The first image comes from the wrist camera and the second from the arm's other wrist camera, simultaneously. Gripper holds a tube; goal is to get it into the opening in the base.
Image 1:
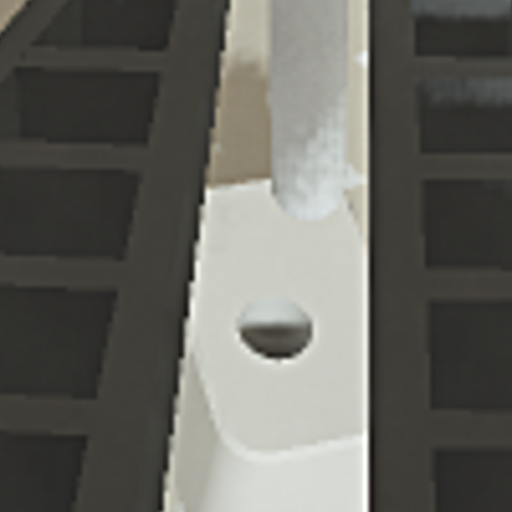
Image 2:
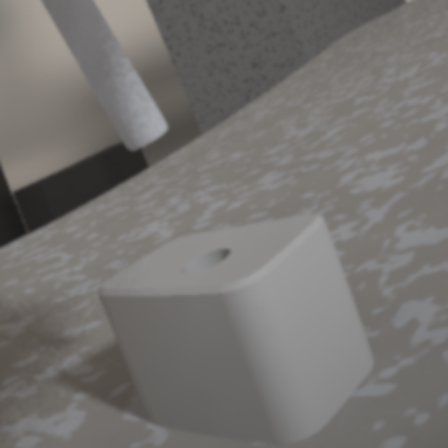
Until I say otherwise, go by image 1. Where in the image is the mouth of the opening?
x=275, y=327

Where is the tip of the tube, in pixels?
x=307, y=193

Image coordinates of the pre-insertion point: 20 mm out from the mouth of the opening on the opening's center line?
x=298, y=243

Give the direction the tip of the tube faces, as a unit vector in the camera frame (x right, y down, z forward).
[0.02, 0.72, 0.69]

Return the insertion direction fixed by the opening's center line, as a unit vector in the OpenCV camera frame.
[-0.13, 0.71, 0.69]

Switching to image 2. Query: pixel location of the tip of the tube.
x=149, y=139

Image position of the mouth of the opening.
x=205, y=261

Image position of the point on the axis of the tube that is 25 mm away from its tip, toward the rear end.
x=82, y=25

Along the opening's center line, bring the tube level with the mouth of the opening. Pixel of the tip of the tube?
x=197, y=258

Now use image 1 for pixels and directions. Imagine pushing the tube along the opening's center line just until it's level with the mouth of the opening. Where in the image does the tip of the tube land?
x=278, y=303

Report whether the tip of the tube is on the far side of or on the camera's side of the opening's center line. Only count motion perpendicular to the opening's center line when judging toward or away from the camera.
far side

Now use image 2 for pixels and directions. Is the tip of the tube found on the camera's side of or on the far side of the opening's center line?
far side

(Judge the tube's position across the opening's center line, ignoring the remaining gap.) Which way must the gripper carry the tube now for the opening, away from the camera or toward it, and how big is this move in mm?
Toward the camera, 4 mm.
